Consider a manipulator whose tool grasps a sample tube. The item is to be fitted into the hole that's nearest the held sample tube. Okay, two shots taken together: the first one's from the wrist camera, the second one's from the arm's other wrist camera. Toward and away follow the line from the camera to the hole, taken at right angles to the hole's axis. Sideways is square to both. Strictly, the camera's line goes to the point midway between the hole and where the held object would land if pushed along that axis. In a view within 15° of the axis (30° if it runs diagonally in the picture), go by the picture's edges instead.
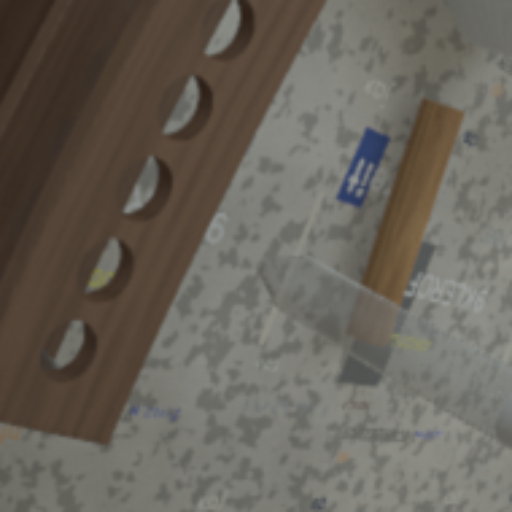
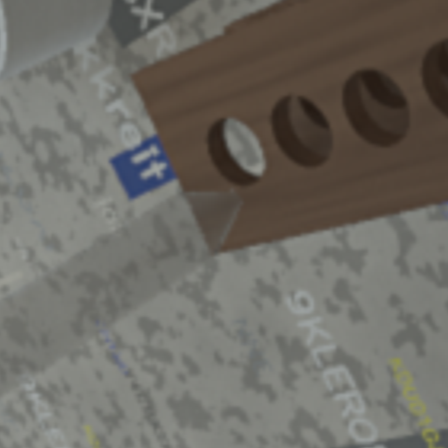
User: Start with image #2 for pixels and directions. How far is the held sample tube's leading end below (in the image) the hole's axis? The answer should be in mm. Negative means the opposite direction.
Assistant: -0.2
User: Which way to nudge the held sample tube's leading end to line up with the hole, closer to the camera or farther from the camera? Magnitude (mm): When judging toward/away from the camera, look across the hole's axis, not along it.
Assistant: farther, 0.5 mm
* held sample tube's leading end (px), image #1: [262, 264]
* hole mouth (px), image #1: [144, 189]
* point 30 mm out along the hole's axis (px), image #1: [247, 252]
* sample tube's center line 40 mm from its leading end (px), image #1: [451, 374]
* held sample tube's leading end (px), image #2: [234, 199]
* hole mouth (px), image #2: [375, 108]
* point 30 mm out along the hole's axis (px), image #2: [250, 191]
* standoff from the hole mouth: 33.7 mm
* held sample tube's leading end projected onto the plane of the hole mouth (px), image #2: [376, 105]
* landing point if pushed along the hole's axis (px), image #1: [144, 192]
